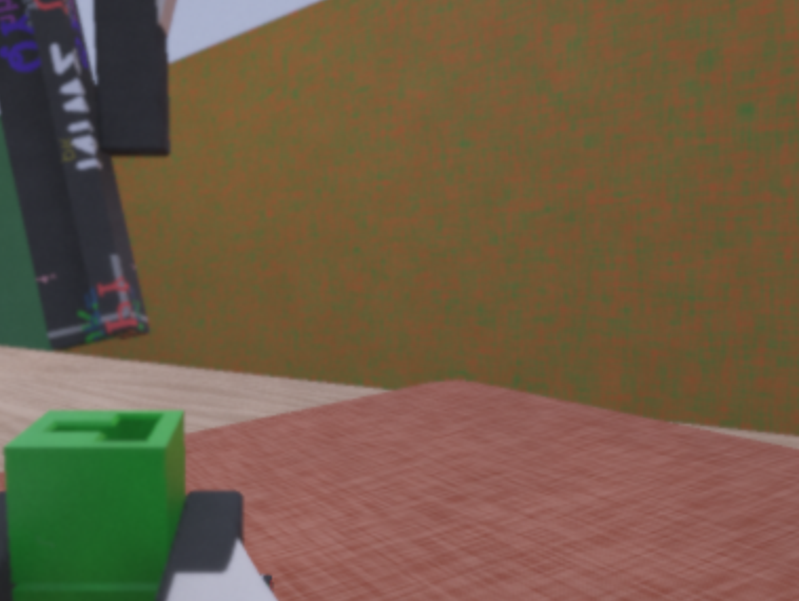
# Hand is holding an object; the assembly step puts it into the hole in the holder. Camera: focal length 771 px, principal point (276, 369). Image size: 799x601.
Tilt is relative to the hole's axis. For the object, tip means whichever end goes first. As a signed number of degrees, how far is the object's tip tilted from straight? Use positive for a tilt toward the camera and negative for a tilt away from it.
+13°
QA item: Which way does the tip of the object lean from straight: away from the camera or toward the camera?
The tip leans 13° toward the camera.
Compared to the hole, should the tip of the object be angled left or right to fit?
Left.
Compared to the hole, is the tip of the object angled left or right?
Right.
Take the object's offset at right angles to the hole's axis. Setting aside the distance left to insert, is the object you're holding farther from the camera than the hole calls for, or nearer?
Farther
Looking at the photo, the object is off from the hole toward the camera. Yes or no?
No
